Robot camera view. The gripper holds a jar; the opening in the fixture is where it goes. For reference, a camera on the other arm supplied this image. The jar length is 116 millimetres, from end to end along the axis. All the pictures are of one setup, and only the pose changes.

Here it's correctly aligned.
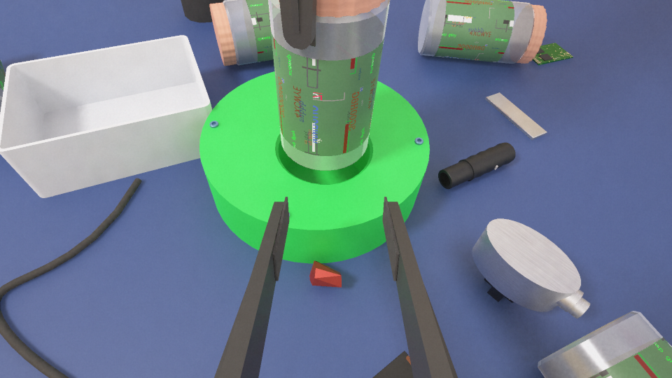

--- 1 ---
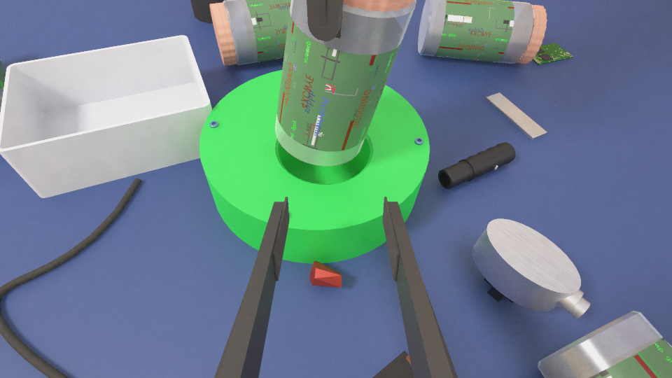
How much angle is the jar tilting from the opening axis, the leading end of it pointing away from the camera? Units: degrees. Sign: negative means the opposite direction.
0
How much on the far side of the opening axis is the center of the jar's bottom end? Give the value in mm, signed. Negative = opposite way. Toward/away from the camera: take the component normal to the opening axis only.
-1.4

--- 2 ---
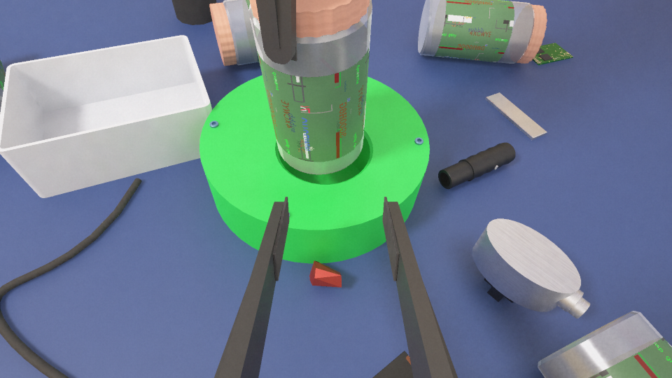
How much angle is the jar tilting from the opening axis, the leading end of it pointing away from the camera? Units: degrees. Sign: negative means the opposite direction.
4
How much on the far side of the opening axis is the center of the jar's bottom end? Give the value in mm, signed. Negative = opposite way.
1.8

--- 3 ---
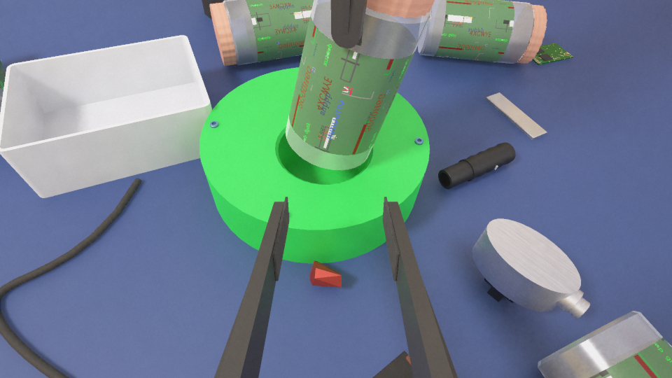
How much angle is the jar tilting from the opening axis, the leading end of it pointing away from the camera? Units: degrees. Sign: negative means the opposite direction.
-4
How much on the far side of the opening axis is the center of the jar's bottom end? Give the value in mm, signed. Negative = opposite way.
-0.7
